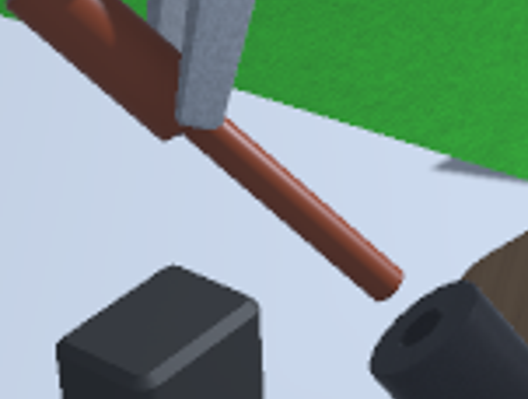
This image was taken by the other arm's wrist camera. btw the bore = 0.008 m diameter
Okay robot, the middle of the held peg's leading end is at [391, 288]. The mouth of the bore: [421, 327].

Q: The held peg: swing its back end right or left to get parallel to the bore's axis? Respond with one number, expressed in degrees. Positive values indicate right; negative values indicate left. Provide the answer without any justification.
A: 7
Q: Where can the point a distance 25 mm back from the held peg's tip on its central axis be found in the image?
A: [268, 181]
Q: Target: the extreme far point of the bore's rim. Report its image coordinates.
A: [414, 320]
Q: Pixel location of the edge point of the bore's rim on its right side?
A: [441, 309]
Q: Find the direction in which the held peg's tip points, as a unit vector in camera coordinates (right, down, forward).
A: [0.74, 0.59, 0.34]
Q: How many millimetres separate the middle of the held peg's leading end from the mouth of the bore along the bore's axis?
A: 7.3 mm
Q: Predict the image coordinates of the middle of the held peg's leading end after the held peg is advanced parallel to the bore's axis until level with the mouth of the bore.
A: [421, 322]
